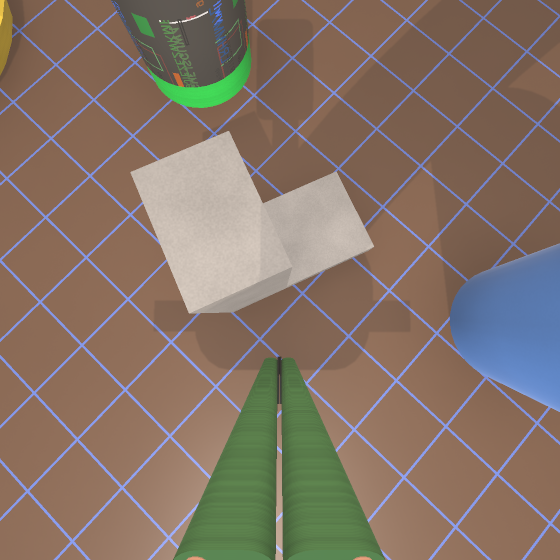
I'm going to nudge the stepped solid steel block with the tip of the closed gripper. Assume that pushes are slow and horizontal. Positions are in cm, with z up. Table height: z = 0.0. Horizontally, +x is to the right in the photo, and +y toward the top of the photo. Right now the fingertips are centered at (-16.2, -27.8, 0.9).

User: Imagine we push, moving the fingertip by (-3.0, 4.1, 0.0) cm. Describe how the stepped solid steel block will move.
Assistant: It slides, and turns clockwise by about 25° (seen from above).
